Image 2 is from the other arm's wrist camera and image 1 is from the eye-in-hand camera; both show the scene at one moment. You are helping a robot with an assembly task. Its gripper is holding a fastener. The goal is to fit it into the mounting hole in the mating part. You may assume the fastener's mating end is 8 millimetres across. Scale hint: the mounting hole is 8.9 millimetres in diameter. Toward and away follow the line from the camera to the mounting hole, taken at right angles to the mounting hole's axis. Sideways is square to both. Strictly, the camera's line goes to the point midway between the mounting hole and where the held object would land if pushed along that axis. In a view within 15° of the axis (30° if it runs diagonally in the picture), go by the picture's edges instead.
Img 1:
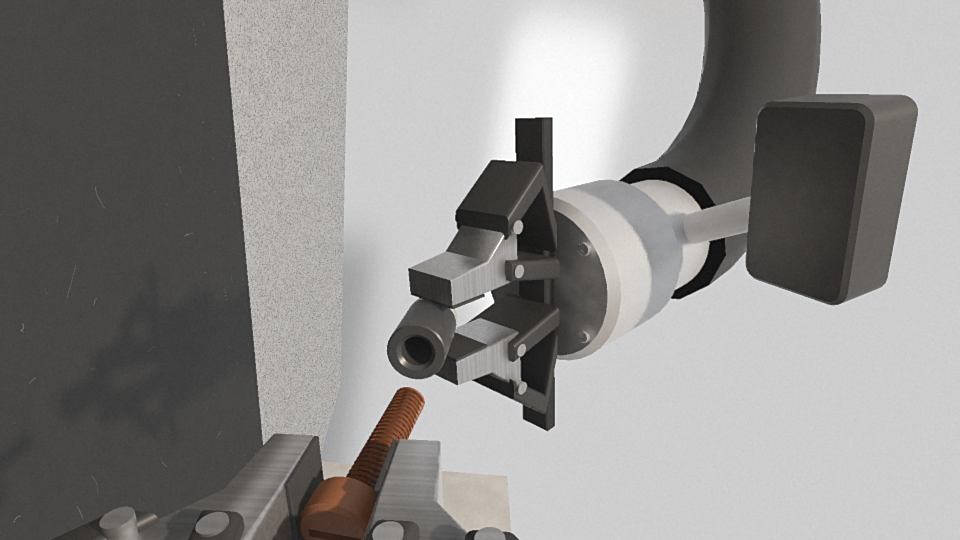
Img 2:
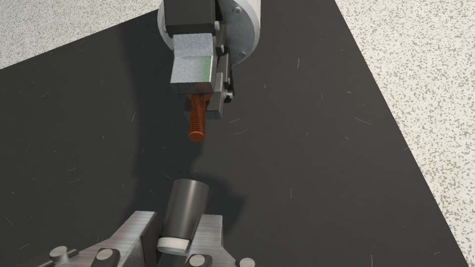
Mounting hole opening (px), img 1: (415, 352)
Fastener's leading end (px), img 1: (410, 399)
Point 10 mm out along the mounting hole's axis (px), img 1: (408, 367)
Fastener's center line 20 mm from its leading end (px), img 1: (377, 458)
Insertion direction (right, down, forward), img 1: [0.07, -0.26, 0.96]
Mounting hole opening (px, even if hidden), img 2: (192, 185)
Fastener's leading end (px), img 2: (196, 137)
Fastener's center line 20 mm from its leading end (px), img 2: (197, 108)
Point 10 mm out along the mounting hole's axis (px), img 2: (196, 165)
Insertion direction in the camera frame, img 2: [-0.12, 0.87, -0.49]
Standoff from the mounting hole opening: 23 mm
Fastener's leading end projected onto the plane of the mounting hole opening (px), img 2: (185, 182)
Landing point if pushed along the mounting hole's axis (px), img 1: (427, 359)
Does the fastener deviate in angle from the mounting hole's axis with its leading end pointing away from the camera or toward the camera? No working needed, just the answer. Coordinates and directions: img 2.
Toward
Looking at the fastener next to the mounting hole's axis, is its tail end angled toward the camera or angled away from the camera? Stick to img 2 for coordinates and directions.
Away
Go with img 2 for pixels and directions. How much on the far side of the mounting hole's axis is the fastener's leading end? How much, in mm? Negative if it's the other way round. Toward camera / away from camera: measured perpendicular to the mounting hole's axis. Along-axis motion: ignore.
-2
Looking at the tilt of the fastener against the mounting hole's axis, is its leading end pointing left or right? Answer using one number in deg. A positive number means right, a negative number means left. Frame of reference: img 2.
7.5
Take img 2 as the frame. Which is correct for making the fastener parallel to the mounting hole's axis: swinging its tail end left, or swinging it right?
Right
